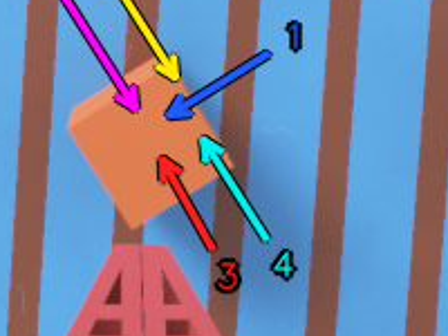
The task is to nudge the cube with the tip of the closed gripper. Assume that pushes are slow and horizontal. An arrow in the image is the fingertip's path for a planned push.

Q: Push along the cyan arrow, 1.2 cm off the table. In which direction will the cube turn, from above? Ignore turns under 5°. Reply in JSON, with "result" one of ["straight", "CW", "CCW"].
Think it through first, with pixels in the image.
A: The push goes from (265, 238) to (203, 140).
In the image, it goes mostly up.
The center of mass is at (148, 135).
The push's line passes right of the center of mass.
Pushing up, right of the center of mass, turns it counterclockwise.
Answer: {"result": "CCW"}
